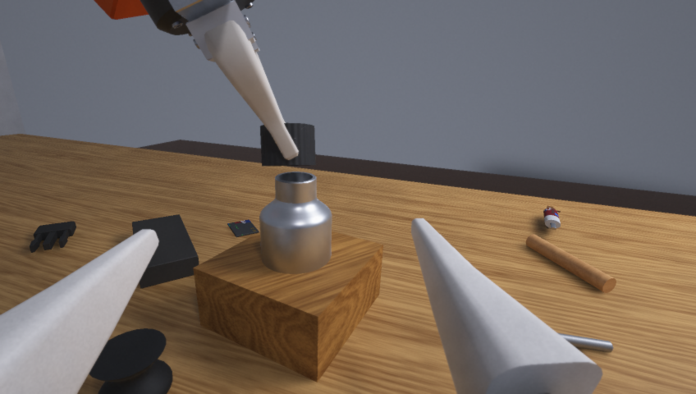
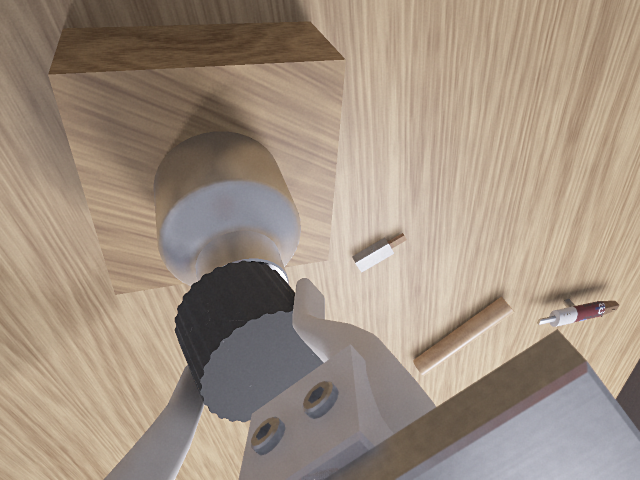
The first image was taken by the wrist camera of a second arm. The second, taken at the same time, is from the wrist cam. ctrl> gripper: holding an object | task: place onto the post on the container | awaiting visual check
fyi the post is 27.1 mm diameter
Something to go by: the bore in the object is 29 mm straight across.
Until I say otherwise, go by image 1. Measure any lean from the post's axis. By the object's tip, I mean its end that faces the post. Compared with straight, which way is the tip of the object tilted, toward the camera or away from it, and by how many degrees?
Toward the camera, 15°
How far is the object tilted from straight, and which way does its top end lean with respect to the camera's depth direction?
15 degrees, top end away from the camera
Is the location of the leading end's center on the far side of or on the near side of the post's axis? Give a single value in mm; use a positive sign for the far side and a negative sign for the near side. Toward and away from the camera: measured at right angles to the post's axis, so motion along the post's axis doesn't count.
-3
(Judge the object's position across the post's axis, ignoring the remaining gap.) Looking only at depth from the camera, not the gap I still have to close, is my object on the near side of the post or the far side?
It's on the near side.
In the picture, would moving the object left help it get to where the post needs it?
No
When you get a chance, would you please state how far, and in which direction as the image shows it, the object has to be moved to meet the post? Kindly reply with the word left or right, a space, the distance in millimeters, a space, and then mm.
right 4 mm
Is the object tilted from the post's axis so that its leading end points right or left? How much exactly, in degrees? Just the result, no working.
Right, 1 degree
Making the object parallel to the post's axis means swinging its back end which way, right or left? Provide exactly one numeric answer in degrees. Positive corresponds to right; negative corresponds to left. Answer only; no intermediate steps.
+1
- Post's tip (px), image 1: (295, 176)
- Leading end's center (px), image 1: (289, 165)
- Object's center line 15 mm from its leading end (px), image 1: (288, 141)
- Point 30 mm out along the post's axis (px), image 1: (295, 131)
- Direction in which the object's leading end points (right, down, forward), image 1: [0.03, 1.00, 0.08]
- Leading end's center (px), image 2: (234, 312)
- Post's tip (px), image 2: (246, 293)
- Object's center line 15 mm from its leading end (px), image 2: (253, 344)
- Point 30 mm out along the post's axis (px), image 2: (266, 375)
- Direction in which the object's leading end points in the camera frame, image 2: [-0.47, -0.44, 0.76]
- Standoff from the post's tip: 8 mm
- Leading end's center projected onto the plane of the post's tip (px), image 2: (230, 292)
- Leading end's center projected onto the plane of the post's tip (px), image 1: (289, 178)
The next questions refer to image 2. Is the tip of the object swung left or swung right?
It's swung left.
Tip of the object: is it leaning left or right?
Left.
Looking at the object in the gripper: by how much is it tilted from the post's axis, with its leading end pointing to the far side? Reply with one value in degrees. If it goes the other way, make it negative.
+9
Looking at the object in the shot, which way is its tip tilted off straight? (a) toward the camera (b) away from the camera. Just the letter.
b
